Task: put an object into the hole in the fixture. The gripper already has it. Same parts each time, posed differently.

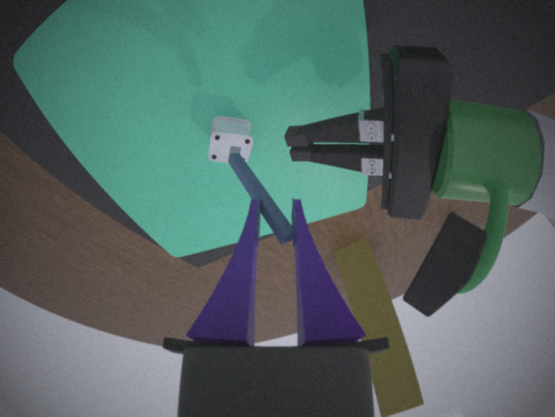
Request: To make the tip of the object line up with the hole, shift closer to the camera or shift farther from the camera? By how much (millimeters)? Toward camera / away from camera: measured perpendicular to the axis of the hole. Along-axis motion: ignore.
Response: 12 mm farther
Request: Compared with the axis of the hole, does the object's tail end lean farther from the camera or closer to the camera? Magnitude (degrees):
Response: 1° farther
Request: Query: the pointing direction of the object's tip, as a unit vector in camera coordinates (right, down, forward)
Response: [-0.49, -0.68, 0.54]

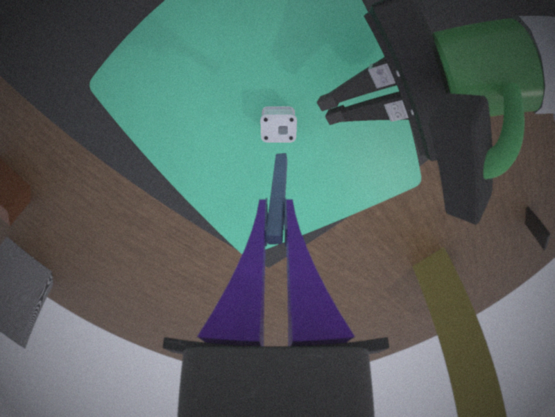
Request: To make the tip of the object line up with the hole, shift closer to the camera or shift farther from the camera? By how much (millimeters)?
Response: 2 mm farther
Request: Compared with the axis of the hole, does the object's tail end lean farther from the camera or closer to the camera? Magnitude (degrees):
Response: 5° farther
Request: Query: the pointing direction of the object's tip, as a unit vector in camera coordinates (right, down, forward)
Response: [0.07, -0.71, 0.70]

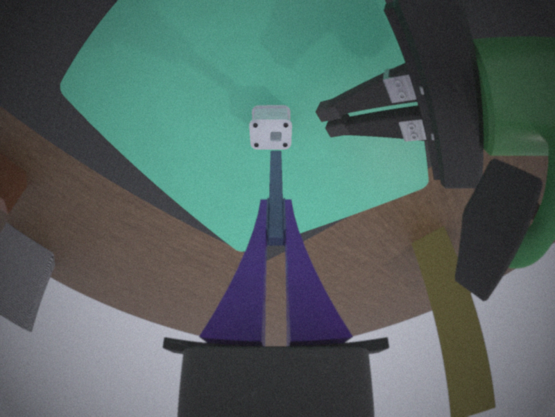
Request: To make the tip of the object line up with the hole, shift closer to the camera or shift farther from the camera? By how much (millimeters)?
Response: 0 mm
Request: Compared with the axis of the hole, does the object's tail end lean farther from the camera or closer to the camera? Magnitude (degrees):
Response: 0°
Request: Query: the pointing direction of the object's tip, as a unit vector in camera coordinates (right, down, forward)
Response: [0.00, -0.75, 0.67]

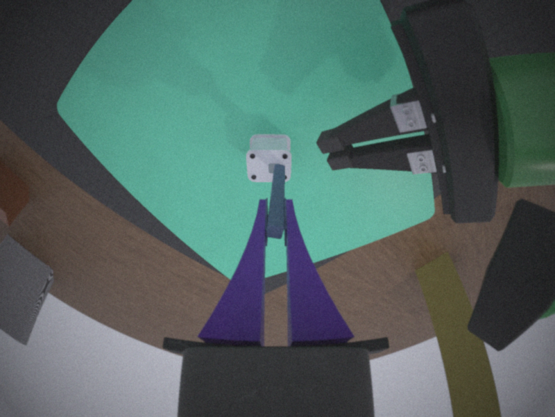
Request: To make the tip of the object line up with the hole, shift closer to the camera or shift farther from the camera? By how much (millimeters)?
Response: 0 mm
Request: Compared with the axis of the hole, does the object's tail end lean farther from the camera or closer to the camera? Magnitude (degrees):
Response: 8° closer
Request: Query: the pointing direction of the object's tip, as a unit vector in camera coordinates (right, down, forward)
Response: [0.04, -0.56, 0.83]

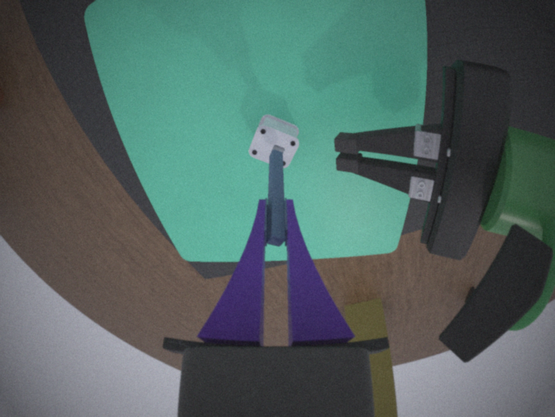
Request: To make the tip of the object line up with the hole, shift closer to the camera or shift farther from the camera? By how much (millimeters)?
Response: 2 mm farther
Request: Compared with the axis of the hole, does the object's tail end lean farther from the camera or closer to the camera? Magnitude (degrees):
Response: 8° farther
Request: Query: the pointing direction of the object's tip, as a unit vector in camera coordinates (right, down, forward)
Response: [0.00, -0.75, 0.67]

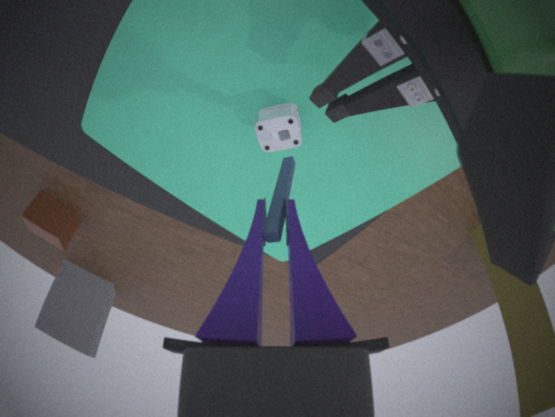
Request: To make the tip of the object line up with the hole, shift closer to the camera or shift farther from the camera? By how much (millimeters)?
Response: 12 mm closer
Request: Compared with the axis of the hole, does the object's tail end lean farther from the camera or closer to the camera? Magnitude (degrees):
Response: 4° closer
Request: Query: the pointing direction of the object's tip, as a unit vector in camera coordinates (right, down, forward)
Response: [0.16, -0.66, 0.73]
